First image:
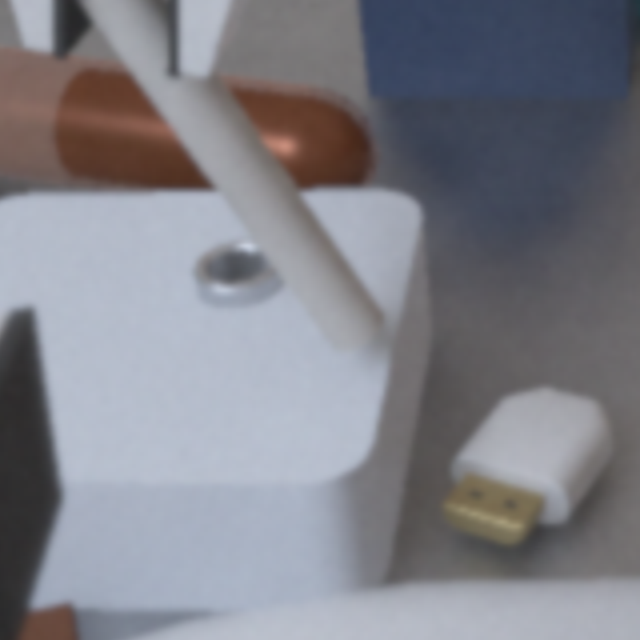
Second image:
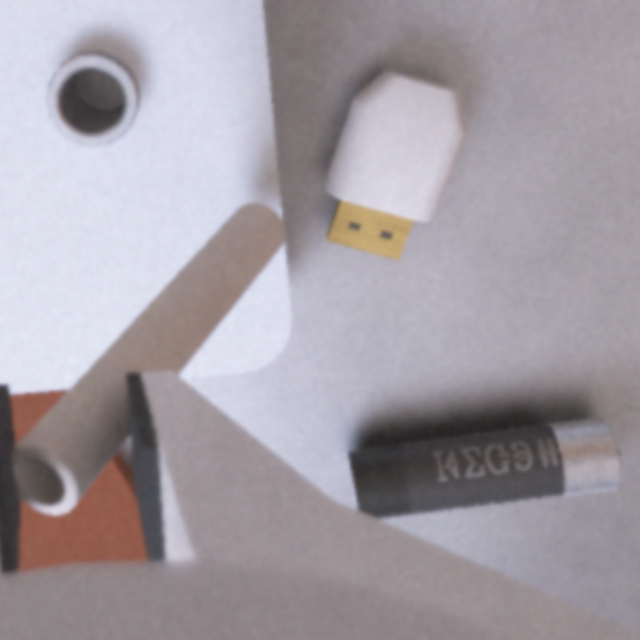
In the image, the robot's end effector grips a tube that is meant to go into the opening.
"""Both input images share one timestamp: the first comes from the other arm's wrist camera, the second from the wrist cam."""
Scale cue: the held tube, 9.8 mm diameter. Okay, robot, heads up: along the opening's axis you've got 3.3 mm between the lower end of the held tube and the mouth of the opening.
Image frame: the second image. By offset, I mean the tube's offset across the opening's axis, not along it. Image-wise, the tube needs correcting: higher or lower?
Higher
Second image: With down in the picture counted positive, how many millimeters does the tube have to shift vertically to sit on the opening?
-20.0 mm
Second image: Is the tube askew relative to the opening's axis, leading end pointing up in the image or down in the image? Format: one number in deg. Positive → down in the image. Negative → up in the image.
-9
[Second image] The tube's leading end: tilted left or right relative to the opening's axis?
Right
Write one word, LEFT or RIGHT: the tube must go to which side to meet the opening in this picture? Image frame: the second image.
LEFT
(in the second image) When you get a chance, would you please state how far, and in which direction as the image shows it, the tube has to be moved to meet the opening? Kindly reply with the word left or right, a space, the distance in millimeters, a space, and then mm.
left 28.0 mm
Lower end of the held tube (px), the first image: [357, 328]
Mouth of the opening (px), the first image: [237, 263]
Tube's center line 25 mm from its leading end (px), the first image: [276, 215]
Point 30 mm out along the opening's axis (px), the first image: [212, 109]
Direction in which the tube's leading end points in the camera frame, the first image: [0.47, 0.73, 0.50]
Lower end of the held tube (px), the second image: [257, 230]
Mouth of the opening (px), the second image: [91, 101]
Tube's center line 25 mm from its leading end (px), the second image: [197, 299]
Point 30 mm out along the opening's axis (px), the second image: [68, 141]
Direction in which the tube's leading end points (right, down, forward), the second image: [0.47, -0.46, 0.75]
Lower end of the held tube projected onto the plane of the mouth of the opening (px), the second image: [257, 224]
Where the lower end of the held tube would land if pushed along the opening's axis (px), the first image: [359, 345]
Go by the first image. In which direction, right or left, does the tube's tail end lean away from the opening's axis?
Left
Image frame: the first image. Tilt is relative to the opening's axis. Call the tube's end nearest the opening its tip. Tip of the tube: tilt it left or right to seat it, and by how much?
Left by 24°
